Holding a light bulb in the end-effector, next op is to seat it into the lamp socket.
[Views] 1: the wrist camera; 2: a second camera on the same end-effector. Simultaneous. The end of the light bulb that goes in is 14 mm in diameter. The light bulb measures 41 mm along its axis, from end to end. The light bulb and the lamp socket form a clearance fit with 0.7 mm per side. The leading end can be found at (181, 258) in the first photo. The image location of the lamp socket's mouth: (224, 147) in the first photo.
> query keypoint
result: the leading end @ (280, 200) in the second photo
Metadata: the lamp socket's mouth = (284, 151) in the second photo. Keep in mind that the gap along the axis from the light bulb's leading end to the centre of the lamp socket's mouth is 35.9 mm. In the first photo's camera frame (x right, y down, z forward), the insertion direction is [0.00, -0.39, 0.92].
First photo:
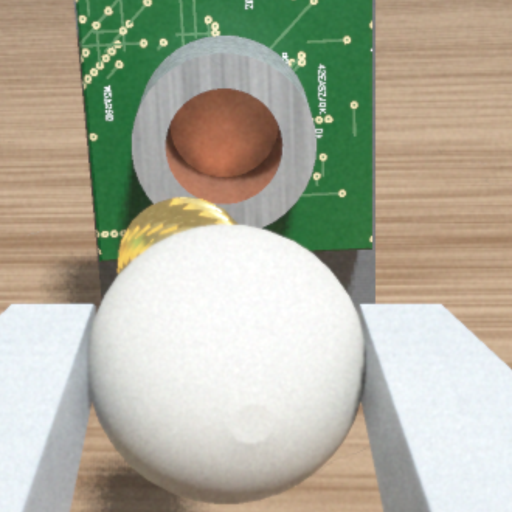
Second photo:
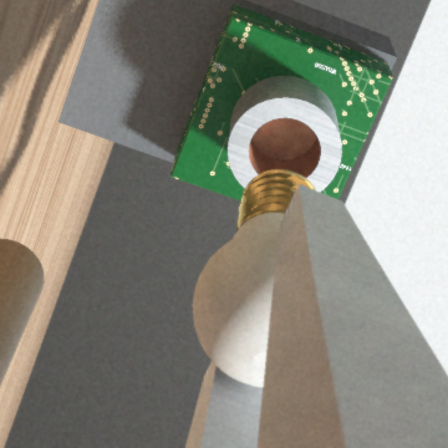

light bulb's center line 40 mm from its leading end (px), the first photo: (250, 420)
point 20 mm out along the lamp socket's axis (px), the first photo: (223, 187)
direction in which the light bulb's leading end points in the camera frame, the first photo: [-0.16, -0.38, 0.91]
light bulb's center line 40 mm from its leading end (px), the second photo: (265, 358)
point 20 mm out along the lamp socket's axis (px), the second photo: (286, 190)
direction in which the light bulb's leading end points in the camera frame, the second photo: [0.06, -0.48, 0.87]
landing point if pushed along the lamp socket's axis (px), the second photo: (279, 128)
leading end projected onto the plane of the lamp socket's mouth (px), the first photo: (190, 171)
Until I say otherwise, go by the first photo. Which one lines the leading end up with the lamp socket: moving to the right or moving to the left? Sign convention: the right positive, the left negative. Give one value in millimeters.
4.4
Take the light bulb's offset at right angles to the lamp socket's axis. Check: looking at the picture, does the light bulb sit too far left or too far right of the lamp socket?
Too far left
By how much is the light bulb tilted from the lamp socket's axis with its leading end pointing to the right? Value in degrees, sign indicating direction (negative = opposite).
-9
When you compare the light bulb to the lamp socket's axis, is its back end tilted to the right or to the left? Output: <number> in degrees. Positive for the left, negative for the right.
-9
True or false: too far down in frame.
True
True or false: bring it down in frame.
False
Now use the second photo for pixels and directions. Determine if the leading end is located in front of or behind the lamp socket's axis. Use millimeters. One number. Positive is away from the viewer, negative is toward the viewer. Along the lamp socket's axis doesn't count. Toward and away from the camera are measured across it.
-5.4
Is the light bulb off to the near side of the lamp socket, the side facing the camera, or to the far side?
near
